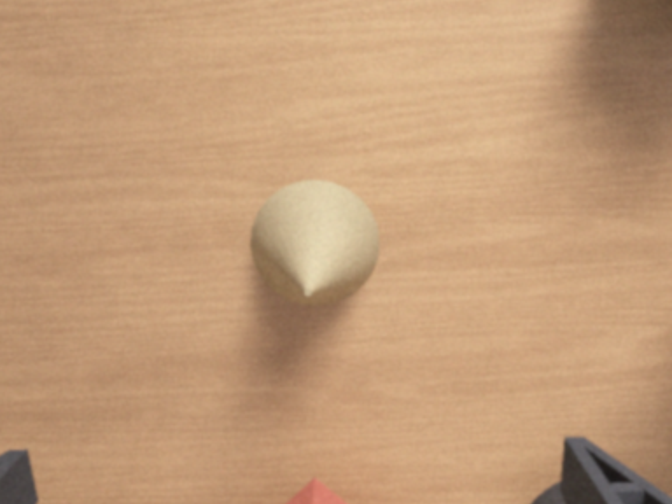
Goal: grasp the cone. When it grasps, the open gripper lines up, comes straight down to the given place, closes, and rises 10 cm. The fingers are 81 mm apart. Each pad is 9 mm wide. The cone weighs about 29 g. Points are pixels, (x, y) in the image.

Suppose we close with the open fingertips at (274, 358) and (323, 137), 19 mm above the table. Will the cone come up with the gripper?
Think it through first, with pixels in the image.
Way in: clear.
The fingers overlap it by 34 mm from their tips.
Width at the pads: 30 mm
Once gripped, the pads press on it about 25° from head-on.
Weight: about 29 g
Center of mass: (313, 255), 5 mm horizontally from the middle of where it's gripped
The pads can hold that.
Answer: Yes.
